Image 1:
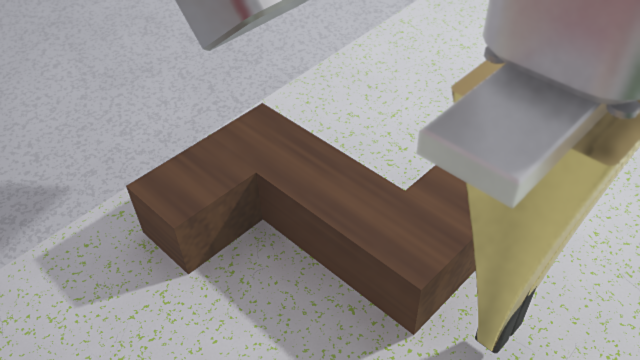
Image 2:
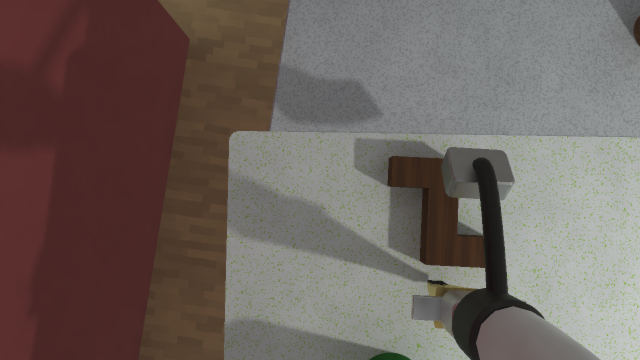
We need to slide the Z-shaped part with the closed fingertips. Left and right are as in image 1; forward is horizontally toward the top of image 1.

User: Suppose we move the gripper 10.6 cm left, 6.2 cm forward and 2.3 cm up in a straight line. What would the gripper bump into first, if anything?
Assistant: The Z-shaped part
